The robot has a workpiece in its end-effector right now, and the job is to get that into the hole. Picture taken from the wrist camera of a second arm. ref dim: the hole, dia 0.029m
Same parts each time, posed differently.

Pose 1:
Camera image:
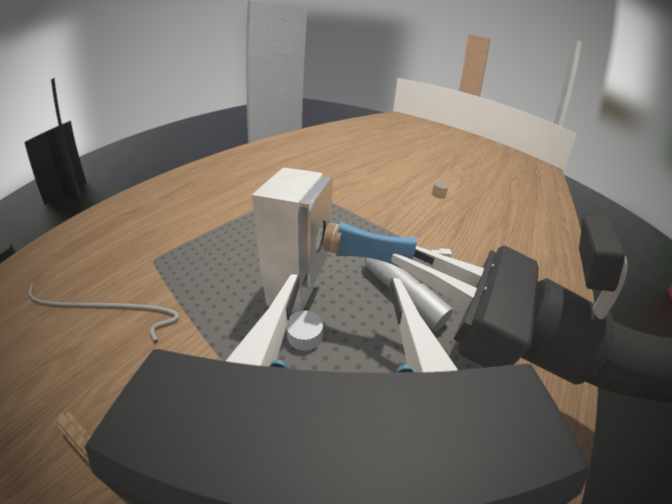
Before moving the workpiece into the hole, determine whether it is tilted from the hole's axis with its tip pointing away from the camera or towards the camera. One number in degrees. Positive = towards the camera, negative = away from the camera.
0

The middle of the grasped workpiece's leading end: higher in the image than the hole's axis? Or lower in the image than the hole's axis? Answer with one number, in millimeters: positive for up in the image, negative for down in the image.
0.6
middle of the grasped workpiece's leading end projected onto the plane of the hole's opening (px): (317, 235)

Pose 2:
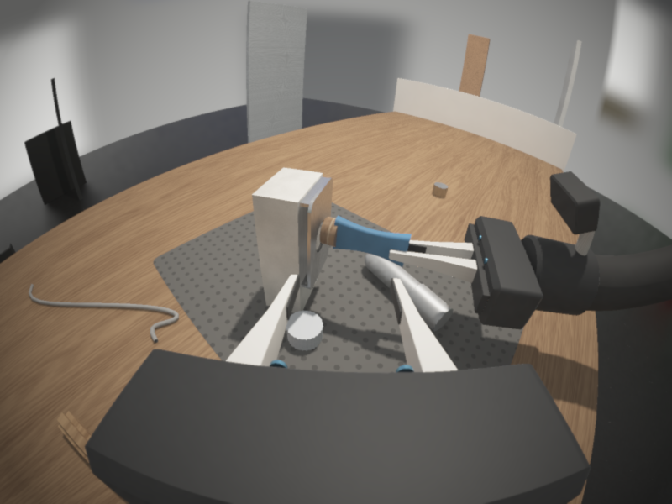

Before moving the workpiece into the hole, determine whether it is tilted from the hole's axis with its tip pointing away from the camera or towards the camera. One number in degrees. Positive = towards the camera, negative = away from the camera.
-3

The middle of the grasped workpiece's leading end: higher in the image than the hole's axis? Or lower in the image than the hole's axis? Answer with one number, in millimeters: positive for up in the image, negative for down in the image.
6.6
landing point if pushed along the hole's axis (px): (321, 229)

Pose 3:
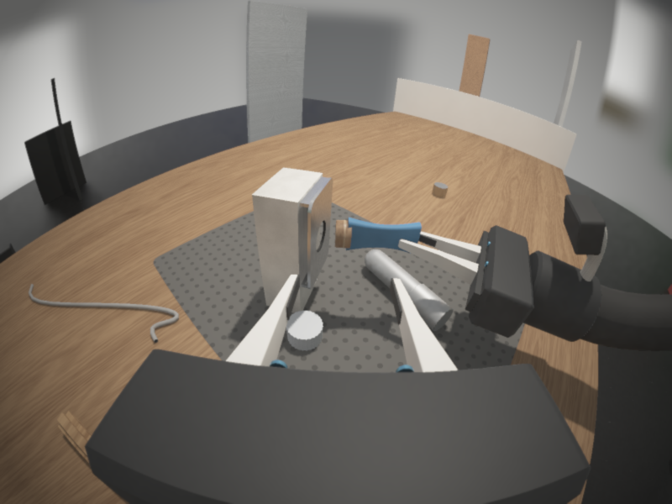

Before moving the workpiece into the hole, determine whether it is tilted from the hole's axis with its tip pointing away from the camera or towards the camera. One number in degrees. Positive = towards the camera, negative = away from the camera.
12

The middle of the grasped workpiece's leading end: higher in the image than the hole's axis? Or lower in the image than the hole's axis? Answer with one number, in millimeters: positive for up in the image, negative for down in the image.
5.2
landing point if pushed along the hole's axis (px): (321, 230)

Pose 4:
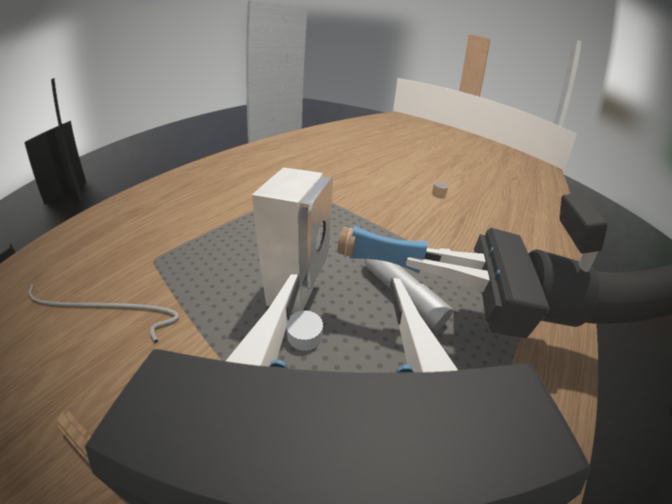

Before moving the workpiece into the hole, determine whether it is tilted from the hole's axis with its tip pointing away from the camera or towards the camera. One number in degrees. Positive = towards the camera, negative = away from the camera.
0

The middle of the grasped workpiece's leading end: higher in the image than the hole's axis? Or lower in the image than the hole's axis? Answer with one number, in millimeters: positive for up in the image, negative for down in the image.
0.3
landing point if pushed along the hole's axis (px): (320, 236)

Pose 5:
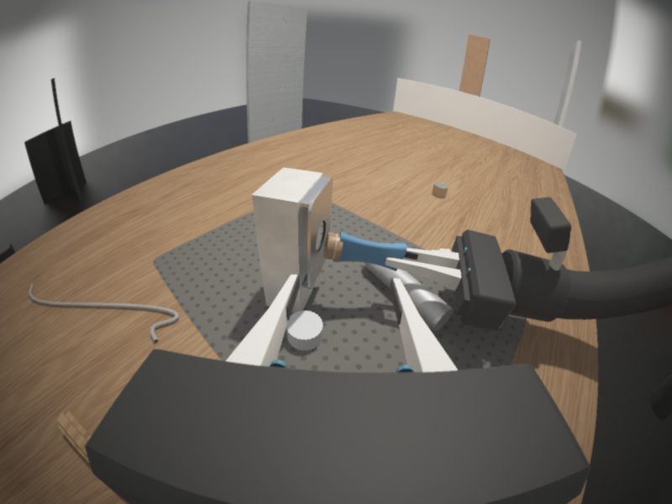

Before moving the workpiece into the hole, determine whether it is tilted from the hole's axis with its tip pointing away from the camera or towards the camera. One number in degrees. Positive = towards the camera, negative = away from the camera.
19

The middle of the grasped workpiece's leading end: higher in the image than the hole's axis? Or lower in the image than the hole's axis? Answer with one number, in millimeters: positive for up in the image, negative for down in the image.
-7.3
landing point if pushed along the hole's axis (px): (321, 244)

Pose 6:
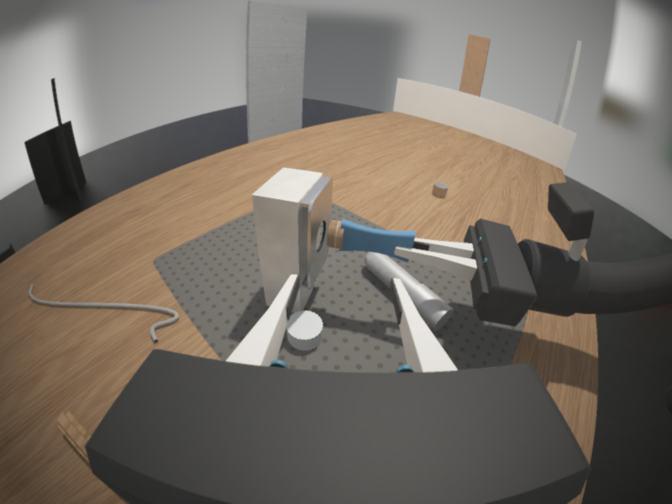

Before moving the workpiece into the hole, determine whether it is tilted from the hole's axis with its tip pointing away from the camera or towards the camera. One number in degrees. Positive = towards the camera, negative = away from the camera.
3

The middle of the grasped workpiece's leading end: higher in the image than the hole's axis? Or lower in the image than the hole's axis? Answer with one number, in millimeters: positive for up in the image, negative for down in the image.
4.3
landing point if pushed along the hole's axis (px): (322, 231)

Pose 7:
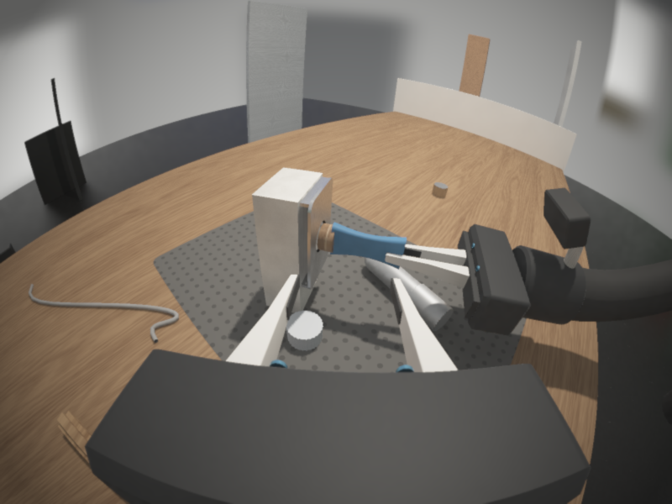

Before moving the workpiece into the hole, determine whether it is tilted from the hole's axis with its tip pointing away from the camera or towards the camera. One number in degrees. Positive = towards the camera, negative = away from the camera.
0

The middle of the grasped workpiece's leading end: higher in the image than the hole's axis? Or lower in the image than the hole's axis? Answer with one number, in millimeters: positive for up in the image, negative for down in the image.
0.0
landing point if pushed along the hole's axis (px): (321, 236)
